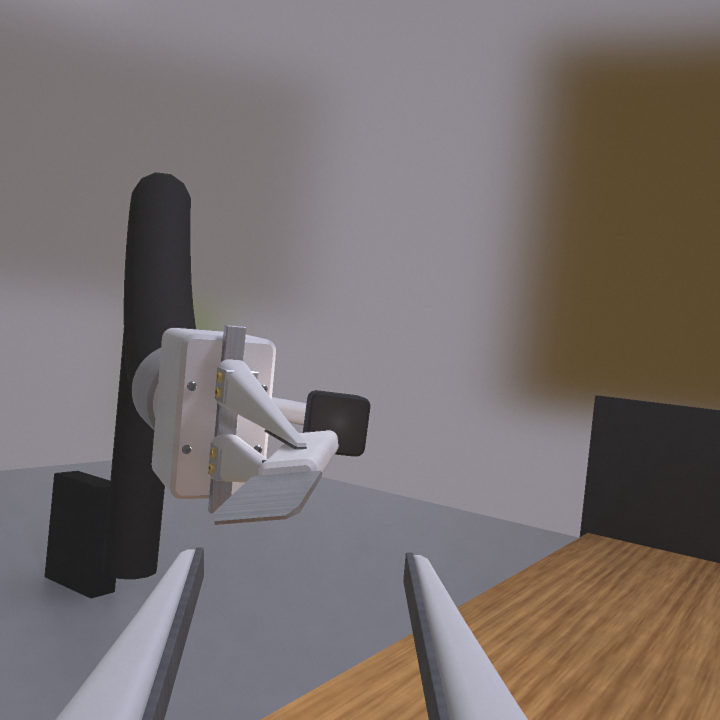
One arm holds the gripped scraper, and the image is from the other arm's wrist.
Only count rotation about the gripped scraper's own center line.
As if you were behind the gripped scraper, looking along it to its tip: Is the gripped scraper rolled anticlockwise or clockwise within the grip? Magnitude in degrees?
Clockwise, 12°
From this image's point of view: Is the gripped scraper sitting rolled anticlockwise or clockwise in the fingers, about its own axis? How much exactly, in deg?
Anticlockwise, 12°
